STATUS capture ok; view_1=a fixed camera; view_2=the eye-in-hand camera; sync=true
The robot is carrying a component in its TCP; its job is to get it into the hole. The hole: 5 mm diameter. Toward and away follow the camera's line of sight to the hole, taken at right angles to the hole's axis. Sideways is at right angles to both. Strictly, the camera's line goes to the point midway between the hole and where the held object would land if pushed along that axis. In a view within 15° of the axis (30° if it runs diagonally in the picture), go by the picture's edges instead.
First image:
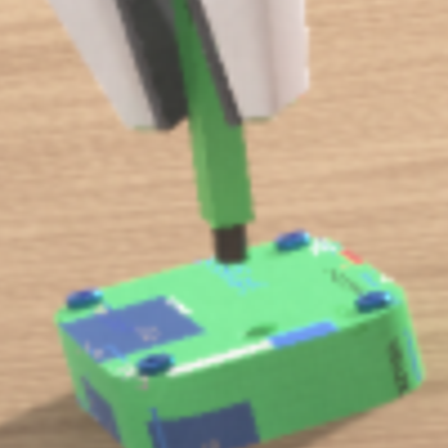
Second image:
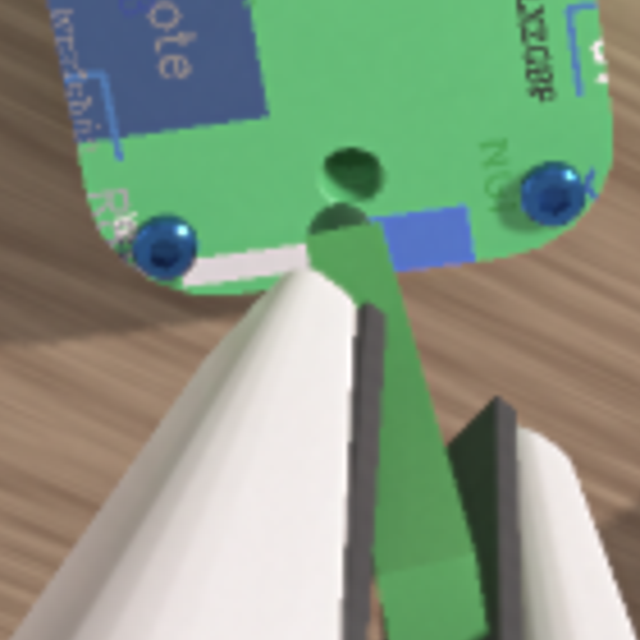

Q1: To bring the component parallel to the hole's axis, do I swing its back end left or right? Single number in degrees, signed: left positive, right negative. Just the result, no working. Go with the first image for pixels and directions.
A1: 7
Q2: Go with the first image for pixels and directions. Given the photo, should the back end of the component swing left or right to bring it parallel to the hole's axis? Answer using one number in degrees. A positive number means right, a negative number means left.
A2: -7
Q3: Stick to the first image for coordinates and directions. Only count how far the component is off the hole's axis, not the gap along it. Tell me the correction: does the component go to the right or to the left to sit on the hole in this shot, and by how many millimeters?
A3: To the right, 1.1 millimeters
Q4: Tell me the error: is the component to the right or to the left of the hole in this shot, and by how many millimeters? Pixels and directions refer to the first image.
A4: To the left, 1.1 millimeters
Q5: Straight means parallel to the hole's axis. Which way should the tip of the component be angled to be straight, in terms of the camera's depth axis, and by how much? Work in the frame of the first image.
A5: Away from the camera, 2°
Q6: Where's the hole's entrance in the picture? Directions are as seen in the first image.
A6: x=259, y=331
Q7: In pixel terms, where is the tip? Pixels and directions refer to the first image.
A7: x=232, y=261
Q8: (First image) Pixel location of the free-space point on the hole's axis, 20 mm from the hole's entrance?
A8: x=225, y=199
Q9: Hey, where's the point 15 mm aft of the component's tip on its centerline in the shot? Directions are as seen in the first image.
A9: x=219, y=158
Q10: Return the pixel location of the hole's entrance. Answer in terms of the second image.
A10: x=351, y=177
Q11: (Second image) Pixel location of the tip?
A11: x=339, y=230
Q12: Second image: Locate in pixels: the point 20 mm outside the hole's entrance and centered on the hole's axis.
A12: x=353, y=320
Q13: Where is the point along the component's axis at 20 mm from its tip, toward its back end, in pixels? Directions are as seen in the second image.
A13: x=376, y=381
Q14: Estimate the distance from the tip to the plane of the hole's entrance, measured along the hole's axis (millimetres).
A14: 10.5 mm
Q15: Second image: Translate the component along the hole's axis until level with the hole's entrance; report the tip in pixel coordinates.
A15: x=338, y=159
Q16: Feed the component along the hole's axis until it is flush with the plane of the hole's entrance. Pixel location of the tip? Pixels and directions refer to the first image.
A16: x=250, y=330
